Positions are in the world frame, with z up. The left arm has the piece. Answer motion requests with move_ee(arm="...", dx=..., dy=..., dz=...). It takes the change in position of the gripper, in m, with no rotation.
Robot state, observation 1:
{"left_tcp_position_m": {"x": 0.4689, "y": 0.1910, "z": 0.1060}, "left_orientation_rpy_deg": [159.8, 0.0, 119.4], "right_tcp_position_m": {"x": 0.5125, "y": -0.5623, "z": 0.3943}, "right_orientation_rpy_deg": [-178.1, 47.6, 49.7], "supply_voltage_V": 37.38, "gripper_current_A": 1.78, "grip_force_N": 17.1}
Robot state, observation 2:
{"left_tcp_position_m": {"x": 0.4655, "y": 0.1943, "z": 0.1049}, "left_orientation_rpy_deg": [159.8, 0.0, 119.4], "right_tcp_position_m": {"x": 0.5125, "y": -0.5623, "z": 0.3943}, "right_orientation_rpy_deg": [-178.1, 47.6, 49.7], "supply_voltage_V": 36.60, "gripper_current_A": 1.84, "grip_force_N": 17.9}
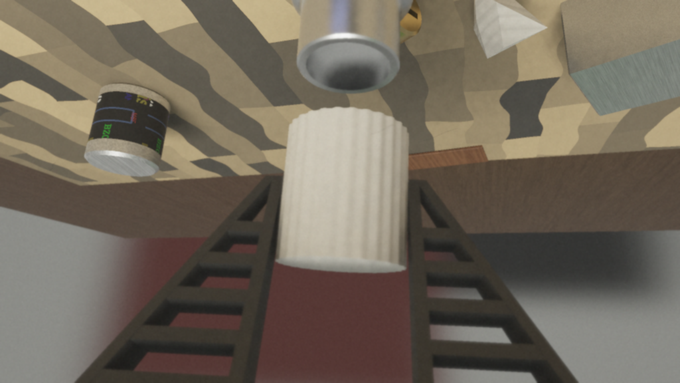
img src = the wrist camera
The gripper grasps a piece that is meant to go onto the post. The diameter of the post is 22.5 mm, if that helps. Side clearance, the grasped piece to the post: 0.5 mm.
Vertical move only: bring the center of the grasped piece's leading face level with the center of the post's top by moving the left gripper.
move_ee(arm="left", dx=0.0000, dy=0.0000, dz=-0.0104)
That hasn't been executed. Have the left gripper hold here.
move_ee(arm="left", dx=0.0000, dy=0.0000, dz=0.0000)
